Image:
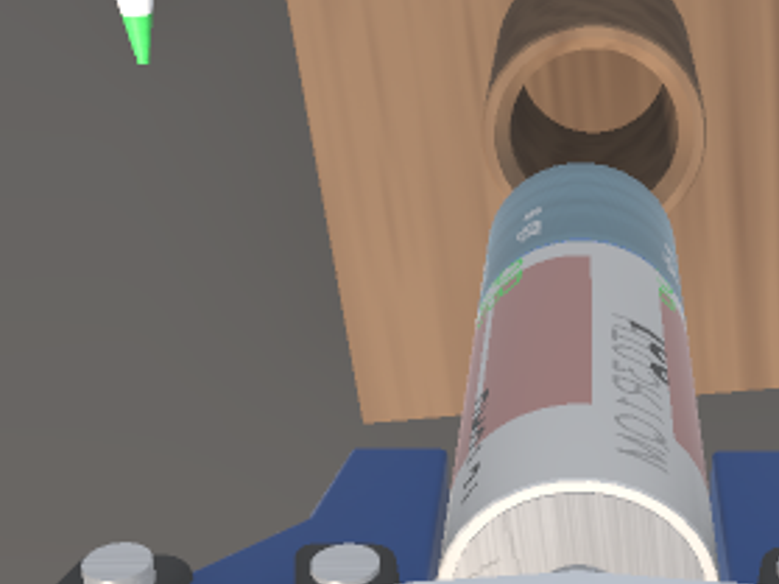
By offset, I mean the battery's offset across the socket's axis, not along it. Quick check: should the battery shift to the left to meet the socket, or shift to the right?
It should shift to the right.

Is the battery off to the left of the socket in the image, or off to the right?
It's off to the left.

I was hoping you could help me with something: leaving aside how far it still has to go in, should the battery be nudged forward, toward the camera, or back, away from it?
forward

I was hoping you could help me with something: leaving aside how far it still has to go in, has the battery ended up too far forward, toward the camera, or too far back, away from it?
back
